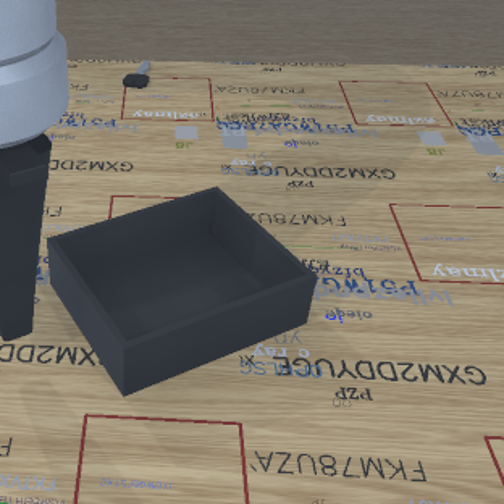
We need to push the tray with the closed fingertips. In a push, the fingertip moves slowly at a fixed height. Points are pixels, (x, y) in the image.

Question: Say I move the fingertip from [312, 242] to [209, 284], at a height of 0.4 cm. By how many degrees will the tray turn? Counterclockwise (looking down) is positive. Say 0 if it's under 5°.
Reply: 0

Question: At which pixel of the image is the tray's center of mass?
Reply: [174, 287]

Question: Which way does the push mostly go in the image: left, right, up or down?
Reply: left
